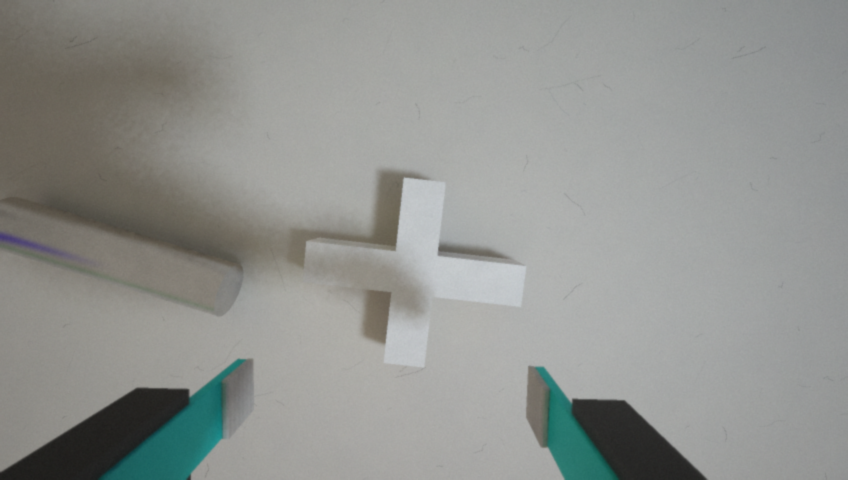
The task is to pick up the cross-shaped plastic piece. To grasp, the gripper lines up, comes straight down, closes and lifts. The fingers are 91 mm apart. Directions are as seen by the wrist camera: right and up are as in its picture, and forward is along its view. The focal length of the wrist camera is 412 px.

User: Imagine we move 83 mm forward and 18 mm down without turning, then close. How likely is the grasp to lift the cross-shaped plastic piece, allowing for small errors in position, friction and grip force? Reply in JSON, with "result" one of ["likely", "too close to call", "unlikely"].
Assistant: {"result": "too close to call"}
